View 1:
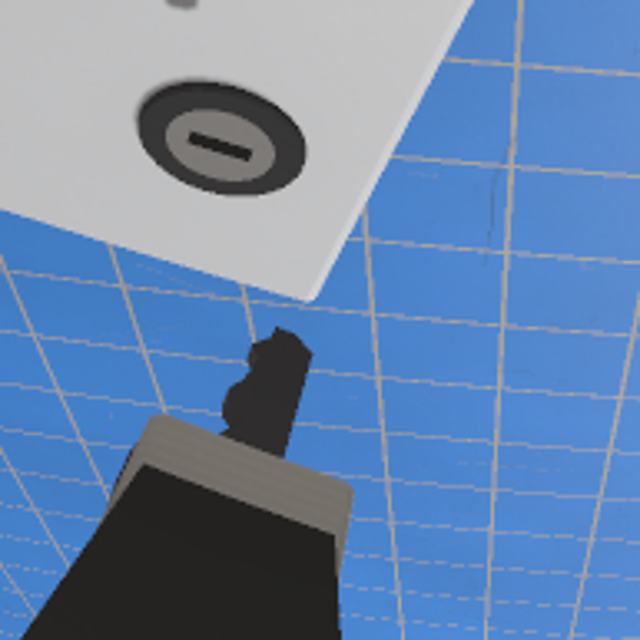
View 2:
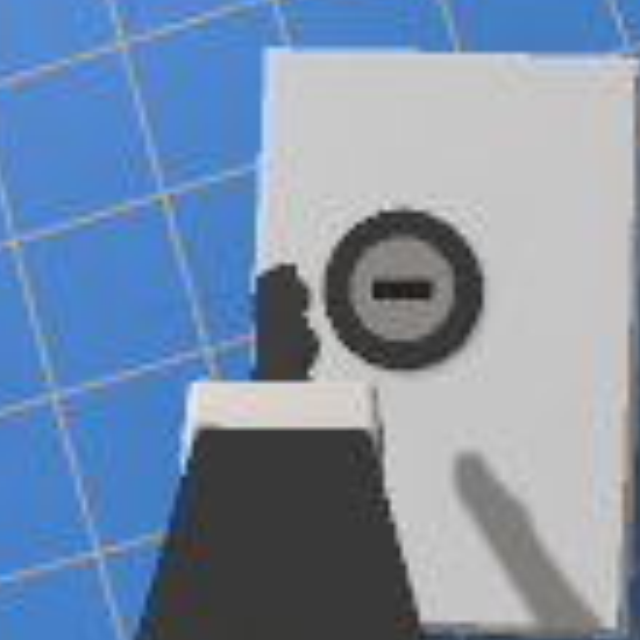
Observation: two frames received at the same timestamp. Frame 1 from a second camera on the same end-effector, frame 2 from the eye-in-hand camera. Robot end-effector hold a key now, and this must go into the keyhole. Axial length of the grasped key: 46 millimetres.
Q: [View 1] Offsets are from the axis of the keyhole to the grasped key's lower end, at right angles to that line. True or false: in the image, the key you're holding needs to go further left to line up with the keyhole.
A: True

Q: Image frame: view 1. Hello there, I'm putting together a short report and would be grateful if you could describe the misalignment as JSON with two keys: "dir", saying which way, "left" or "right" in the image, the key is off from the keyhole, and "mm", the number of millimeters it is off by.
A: {"dir": "right", "mm": 11.7}

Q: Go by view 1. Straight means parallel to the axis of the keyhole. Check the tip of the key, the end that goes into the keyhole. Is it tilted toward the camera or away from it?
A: Away from it

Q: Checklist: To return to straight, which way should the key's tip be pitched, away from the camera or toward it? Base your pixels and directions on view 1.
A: The tip should be pitched 34° toward the camera.

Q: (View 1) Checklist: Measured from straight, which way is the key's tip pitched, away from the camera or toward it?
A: The tip is pitched 34° away from the camera.

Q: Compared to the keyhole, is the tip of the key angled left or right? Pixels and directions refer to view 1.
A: Right.

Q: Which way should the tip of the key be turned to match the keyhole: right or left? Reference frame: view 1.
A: Left
